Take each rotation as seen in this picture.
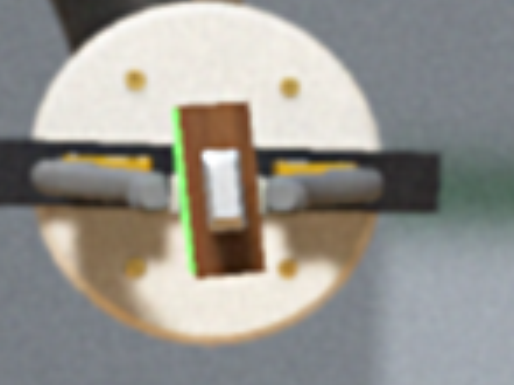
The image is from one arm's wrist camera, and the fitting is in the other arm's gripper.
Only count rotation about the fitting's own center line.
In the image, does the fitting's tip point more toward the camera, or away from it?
Toward

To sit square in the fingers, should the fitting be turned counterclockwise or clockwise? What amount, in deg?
Clockwise, 6°
